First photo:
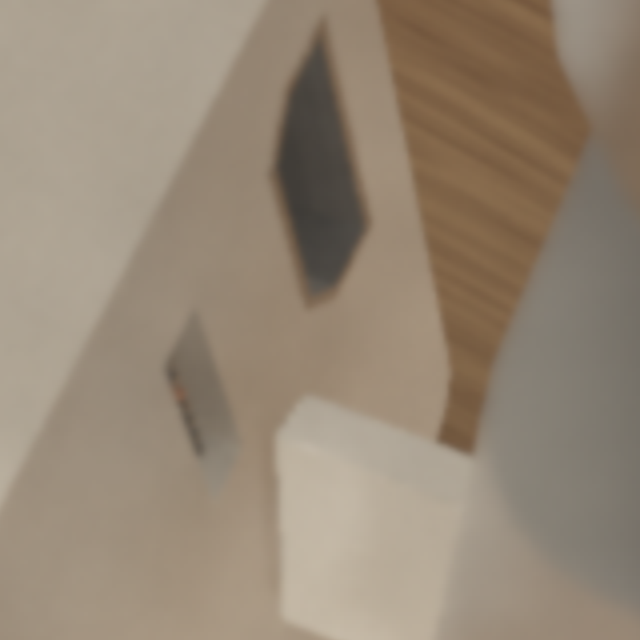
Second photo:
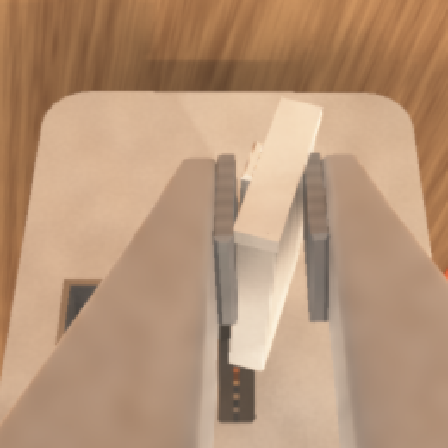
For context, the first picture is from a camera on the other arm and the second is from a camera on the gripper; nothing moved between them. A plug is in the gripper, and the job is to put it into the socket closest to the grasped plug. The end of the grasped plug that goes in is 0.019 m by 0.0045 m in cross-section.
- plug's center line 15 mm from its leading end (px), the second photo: [272, 237]
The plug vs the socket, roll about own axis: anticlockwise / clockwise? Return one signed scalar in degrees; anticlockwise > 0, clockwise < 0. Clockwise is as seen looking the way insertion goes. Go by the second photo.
-16
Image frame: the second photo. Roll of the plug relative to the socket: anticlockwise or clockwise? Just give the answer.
clockwise
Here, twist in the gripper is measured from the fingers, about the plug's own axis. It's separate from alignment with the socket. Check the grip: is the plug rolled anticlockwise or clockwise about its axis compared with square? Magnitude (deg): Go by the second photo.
16 degrees clockwise
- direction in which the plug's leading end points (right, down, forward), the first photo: [-0.92, -0.36, 0.17]
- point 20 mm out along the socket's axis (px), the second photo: [236, 270]
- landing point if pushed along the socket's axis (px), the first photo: [189, 473]
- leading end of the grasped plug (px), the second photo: [264, 307]
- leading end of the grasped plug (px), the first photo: [292, 509]
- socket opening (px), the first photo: [205, 408]
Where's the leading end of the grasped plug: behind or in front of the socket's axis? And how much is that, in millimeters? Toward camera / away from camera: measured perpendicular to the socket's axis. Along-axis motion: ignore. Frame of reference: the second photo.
3 mm behind
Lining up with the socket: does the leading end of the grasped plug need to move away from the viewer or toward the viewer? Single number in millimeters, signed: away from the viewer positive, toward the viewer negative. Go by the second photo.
-3
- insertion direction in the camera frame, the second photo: [-0.04, 0.62, 0.78]
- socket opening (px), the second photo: [236, 357]
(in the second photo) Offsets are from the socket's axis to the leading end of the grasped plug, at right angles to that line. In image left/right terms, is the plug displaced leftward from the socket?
No
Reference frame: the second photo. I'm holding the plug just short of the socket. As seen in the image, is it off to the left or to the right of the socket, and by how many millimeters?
To the right, 4 mm
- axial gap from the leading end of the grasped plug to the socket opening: 8 mm
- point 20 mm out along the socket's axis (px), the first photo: [475, 500]
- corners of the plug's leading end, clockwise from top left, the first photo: [305, 390], [310, 577], [280, 621], [273, 435]
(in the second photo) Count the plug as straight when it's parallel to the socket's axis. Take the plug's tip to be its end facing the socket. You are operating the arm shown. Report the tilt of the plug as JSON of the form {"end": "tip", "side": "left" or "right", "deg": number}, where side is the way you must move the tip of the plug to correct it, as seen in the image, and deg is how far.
{"end": "tip", "side": "right", "deg": 2}
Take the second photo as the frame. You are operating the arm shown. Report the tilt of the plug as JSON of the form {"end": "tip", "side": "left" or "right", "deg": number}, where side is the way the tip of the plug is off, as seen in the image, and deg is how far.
{"end": "tip", "side": "left", "deg": 2}
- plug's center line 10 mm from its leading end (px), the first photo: [425, 561]
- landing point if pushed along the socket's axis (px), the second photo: [263, 339]
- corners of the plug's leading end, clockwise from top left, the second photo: [266, 248], [298, 256], [262, 373], [228, 364]
